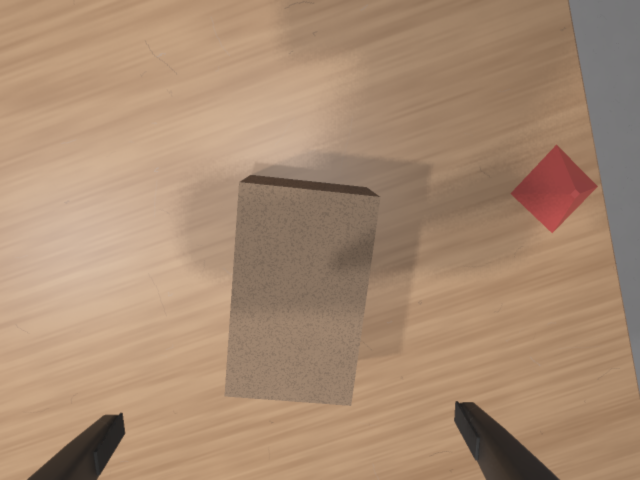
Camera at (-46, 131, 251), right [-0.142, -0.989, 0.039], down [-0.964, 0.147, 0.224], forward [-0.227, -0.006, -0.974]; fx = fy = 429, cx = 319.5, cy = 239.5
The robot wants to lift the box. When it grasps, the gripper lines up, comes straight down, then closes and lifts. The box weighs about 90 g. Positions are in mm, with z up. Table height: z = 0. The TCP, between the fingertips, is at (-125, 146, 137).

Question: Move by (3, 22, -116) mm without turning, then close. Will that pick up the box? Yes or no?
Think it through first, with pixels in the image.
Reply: Open fingertips: (167, 292) and (344, 287)
Their height above the table: 22 mm
Way in: a finger hits the box at (350, 296).
Answer: No
